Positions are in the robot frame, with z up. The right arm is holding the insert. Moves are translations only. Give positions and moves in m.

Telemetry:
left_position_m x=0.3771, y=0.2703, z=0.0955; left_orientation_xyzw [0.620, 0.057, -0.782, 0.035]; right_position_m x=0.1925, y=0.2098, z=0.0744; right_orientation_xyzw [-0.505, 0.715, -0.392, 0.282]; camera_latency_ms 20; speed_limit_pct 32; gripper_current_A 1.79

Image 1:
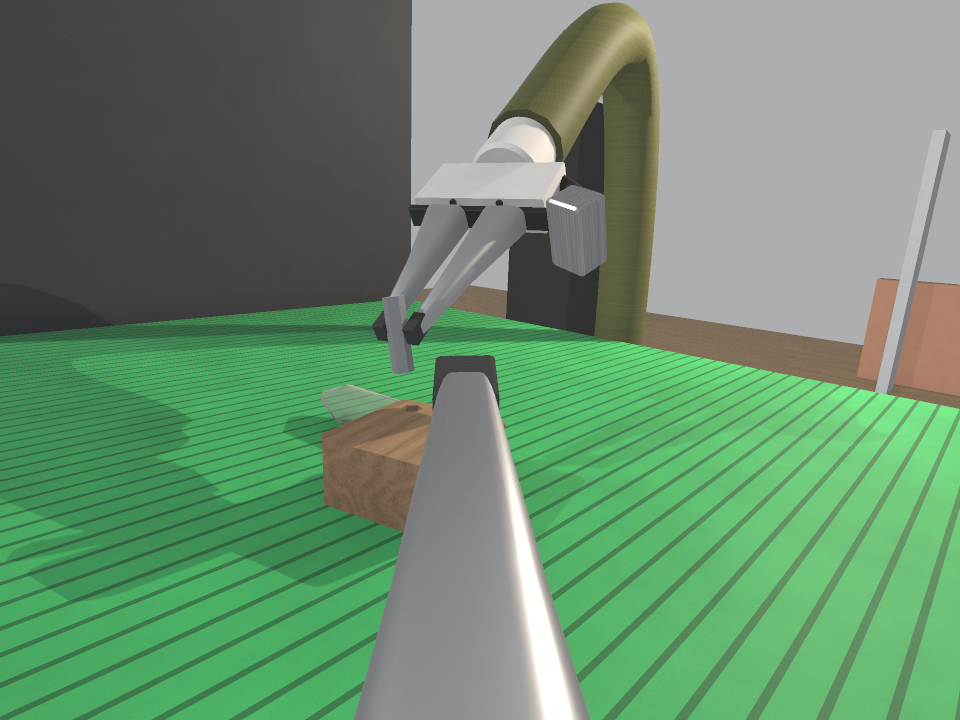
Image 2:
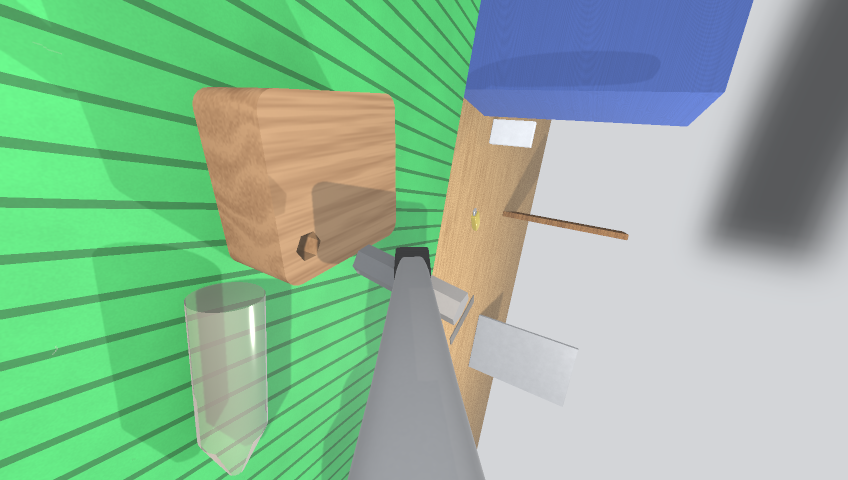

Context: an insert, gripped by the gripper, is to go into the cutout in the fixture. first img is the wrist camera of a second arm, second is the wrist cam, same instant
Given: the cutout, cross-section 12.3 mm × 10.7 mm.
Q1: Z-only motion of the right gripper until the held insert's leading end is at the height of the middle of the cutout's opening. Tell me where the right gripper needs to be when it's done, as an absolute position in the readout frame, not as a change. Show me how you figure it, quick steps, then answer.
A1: Now at x=0.1925, y=0.2098, z=0.0744
Move by x=0.0000, y=0.0000, z=-0.0226
x: 0.1925 + 0.0000 = 0.1925
y: 0.2098 + 0.0000 = 0.2098
z: 0.0744 - 0.0226 = 0.0518
Answer: x=0.1925, y=0.2098, z=0.0518
